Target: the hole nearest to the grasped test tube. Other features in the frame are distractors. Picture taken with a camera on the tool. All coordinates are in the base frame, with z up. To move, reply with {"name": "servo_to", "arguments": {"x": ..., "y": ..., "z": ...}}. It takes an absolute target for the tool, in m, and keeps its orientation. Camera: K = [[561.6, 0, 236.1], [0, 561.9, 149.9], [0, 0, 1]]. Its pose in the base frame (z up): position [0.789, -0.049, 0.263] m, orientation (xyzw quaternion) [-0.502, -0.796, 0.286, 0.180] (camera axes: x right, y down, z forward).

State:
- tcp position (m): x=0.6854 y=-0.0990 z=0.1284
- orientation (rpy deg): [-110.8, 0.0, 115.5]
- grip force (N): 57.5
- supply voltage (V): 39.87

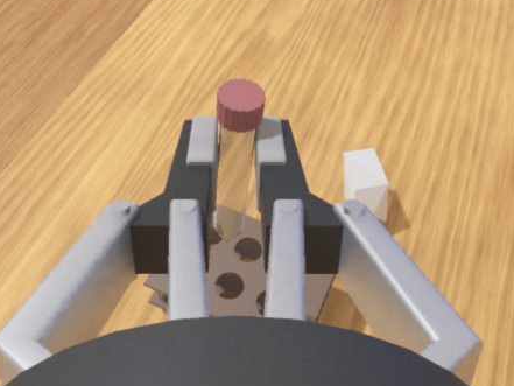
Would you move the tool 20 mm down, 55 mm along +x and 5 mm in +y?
{"name": "servo_to", "arguments": {"x": 0.7404, "y": -0.0940, "z": 0.1084}}
